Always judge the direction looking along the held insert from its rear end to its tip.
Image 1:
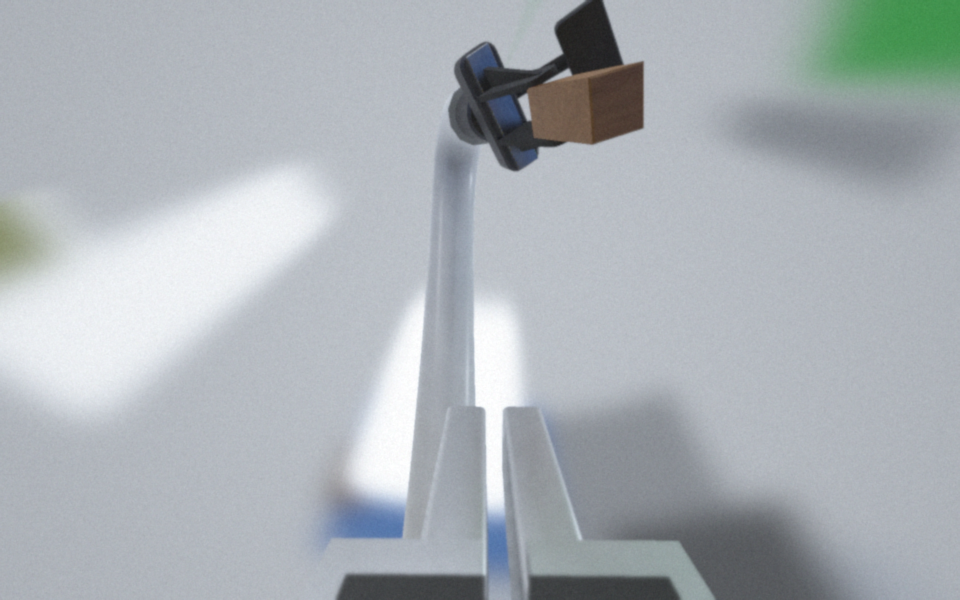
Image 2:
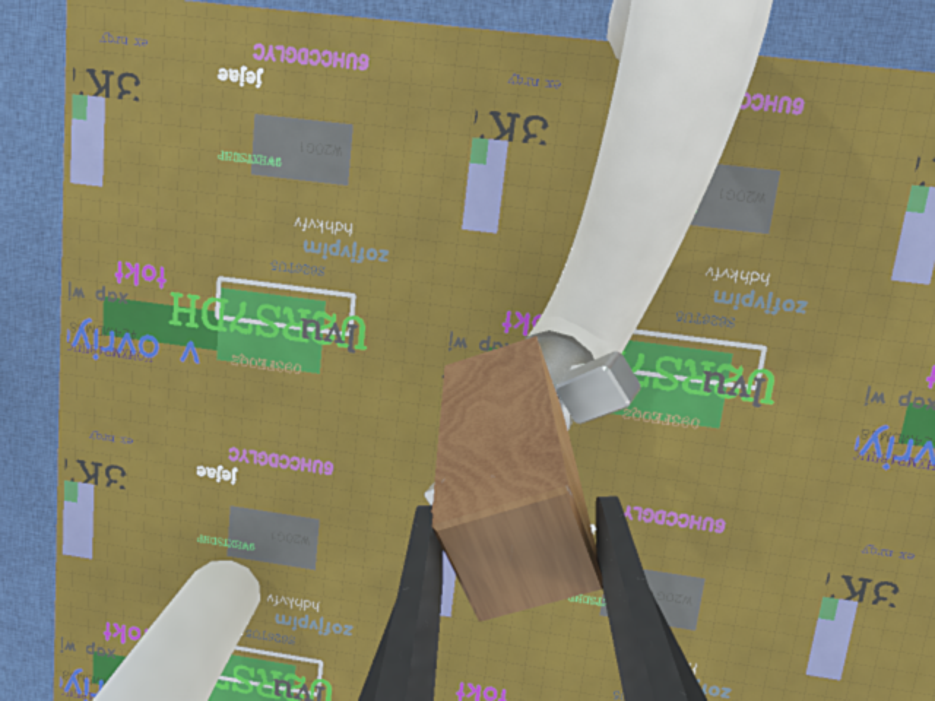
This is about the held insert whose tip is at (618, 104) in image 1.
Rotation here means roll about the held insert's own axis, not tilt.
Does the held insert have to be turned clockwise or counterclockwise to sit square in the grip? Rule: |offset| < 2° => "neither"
clockwise
